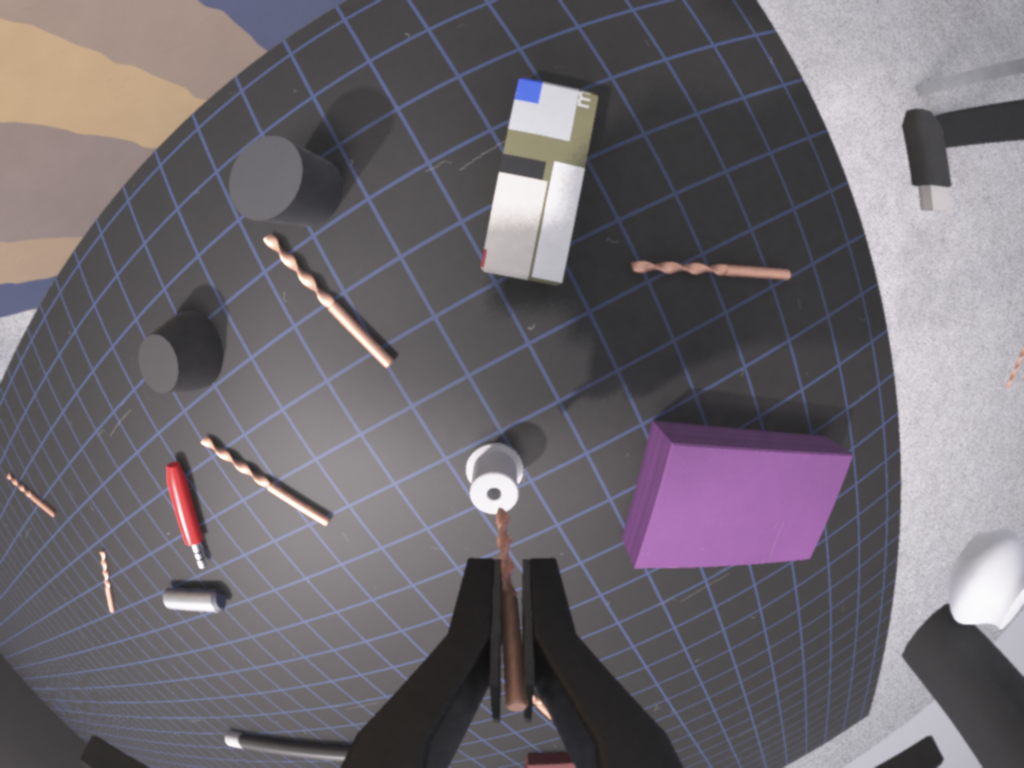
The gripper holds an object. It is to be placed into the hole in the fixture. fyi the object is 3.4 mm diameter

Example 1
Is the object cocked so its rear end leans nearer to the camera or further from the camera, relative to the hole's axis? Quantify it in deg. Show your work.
If it were straight, the object would be seen about 33° from end-on
It's seen about 36° from end-on
Its rear end leans 36 - 33 = 3° further from the camera, so its leading end points nearer to the camera
=> 3° further

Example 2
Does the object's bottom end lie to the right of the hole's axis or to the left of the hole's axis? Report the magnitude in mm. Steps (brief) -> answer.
Leading end at [502, 511], hole at [494, 494]
Gap along the axis ≈ 13.6 mm
Pushed straight in, it lands at [502, 485]
Its miss has a component of 8.0 px to the right
Scale that way ≈ 3.67 px/mm
Offset = 8.0 / 3.67 = 2.2 mm
=> 2.2 mm right

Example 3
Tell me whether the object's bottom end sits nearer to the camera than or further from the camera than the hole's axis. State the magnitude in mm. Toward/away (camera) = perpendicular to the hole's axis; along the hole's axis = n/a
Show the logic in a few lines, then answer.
Leading end at [502, 511], hole at [494, 494]
Gap along the axis ≈ 13.6 mm
Pushed straight in, it lands at [502, 485]
Its miss has a component of 9.3 px nearer to the camera
Scale that way ≈ 3.15 px/mm
Offset = 9.3 / 3.15 = 3.0 mm
=> 3.0 mm nearer

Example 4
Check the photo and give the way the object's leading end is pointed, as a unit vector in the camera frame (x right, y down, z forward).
[-0.06, -0.32, 0.94]

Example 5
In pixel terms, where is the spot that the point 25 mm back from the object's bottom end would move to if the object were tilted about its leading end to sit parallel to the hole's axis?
[503, 578]
